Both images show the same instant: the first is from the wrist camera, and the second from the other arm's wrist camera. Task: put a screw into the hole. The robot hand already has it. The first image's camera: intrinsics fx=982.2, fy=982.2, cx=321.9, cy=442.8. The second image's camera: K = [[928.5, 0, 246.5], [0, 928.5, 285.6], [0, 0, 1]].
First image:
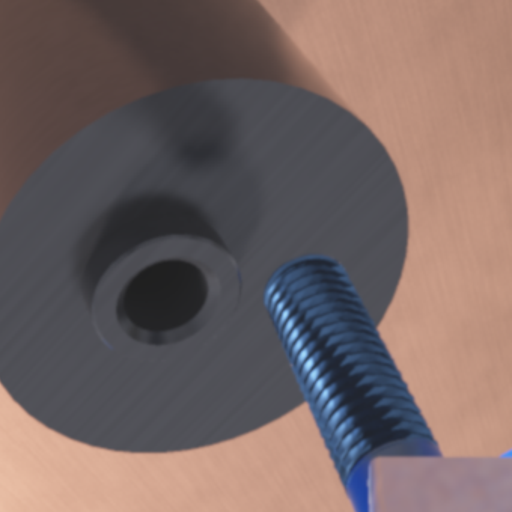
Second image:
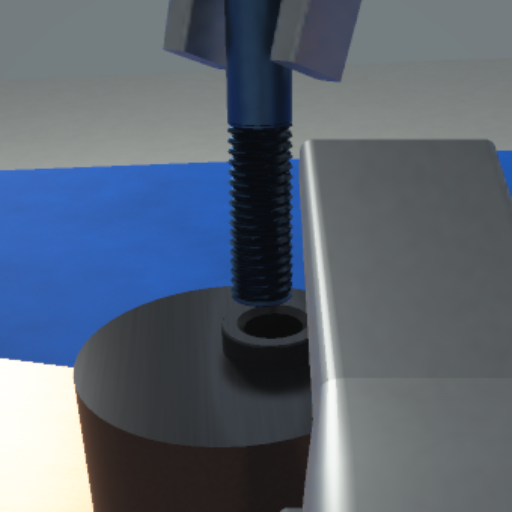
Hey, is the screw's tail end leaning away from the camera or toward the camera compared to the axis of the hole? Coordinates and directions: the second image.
Away
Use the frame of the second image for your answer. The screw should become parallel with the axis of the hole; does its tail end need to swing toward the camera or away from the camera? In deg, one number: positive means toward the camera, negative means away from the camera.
+5.0
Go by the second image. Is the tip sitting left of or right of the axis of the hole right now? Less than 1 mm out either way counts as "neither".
Left
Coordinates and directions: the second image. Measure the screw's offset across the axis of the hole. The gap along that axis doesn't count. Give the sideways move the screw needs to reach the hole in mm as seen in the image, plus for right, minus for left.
+2 mm
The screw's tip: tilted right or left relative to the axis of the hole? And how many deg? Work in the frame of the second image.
Left, 1.9°
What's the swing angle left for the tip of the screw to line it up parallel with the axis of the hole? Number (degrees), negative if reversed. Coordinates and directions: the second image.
-1.9
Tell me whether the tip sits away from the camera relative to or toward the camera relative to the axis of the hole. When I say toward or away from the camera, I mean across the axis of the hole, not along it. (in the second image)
Toward
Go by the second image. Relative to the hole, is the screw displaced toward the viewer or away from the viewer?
Toward the viewer
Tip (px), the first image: (304, 287)
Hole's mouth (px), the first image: (169, 302)
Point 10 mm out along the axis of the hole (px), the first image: (191, 345)
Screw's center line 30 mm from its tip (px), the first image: (383, 451)
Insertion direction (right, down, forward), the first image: [-0.40, -0.68, 0.61]
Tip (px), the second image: (261, 296)
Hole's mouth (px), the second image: (273, 321)
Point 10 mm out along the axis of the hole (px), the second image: (271, 278)
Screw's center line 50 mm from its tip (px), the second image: (258, 26)
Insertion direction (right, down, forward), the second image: [0.05, 0.90, 0.43]
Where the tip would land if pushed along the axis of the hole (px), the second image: (265, 362)
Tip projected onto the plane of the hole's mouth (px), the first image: (265, 227)
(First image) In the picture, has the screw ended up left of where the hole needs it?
No
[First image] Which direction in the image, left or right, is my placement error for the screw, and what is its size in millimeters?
Right, 17 mm
